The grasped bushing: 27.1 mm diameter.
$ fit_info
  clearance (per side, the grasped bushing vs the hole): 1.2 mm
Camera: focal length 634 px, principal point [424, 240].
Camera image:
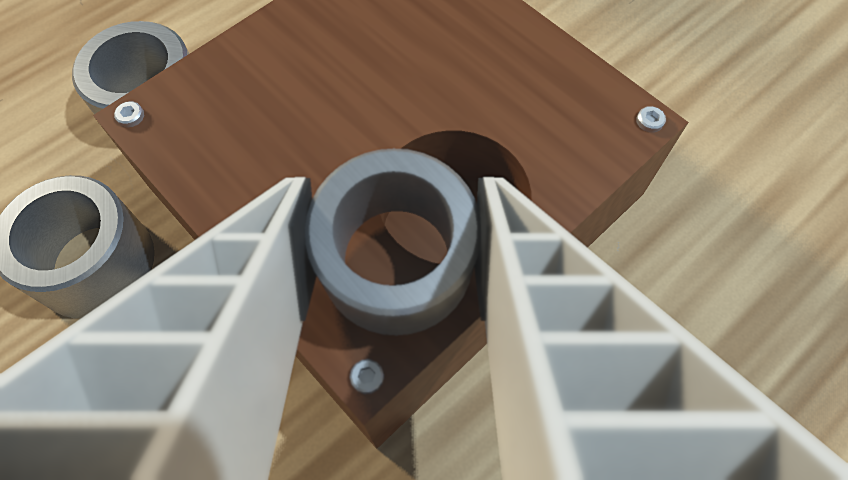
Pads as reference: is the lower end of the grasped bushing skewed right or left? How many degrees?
left, 1°
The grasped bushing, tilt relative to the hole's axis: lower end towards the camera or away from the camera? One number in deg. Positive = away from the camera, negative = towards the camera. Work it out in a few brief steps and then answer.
If it were straight, the grasped bushing would be seen about 24° from end-on
It's seen about 17° from end-on
Its top leans 24 - 17 = 7° towards the camera, so its lower end points away from the camera
Final answer: 7
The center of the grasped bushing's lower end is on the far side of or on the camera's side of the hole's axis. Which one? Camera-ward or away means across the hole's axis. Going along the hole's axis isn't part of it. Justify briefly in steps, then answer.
Lower end at [396, 259], hole at [454, 194]
Gap along the axis ≈ 1.8 mm
Pushed straight in, it lands at [397, 263]
Its miss has a component of 69.7 px towards the camera
Scale that way ≈ 4.82 px/mm
Offset = 69.7 / 4.82 = 14.5 mm
Final answer: camera's side
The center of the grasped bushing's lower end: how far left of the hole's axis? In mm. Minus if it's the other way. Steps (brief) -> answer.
Lower end at [396, 259], hole at [454, 194]
Gap along the axis ≈ 1.8 mm
Pushed straight in, it lands at [397, 263]
Its miss has a component of 57.0 px left
Scale that way ≈ 5.38 px/mm
Offset = 57.0 / 5.38 = 10.6 mm
Final answer: 10.6
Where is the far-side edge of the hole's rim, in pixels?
[453, 130]
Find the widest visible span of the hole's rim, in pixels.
154 px
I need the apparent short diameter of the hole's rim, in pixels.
134 px
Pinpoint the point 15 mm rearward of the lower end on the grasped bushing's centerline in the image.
[393, 232]
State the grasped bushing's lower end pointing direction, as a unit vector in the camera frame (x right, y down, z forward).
[-0.01, 0.31, 0.95]
